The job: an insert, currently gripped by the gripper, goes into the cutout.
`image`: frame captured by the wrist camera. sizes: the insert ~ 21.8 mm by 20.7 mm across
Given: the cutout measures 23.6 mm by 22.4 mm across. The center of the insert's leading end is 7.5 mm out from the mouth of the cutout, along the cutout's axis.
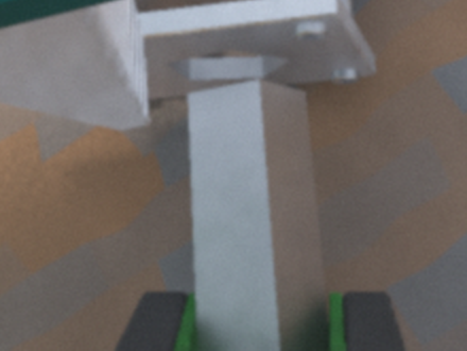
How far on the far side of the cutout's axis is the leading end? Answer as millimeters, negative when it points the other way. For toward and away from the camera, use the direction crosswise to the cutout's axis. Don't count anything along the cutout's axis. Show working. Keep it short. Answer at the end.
Leading end at (243, 98), cutout at (228, 66)
Gap along the axis ≈ 7.5 mm
Pushed straight in, it lands at (241, 57)
Its miss has a component of 8.2 px nearer to the camera
Scale that way ≈ 1.3 px/mm
Offset = 8.2 / 1.3 = 6.3 mm
=> -6.3
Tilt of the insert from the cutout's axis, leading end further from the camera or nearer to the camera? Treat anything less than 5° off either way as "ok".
ok
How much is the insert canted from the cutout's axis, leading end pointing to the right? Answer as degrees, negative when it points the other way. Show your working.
Leading end at (243, 98)
30 mm back along its center line: (255, 278)
If it were straight, that would be at (247, 279)
The difference has a component of 7.0 px to the right
At about 5.99 px/mm, that's 7.0 / 5.99 = 1.2 mm
Its rear end leans asin(1.2 / 30) = 2° that way, so its leading end points to the left
=> -2
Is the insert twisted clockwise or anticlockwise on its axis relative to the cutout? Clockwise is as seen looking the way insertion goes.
clockwise
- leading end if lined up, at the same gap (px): (228, 106)
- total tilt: 4°
